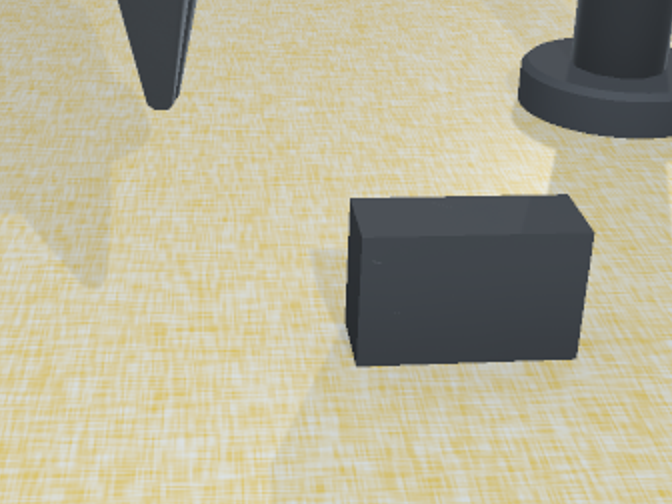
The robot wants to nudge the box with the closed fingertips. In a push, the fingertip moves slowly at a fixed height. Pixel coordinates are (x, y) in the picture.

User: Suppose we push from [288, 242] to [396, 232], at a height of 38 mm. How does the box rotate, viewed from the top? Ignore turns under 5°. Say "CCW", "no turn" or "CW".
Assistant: no turn
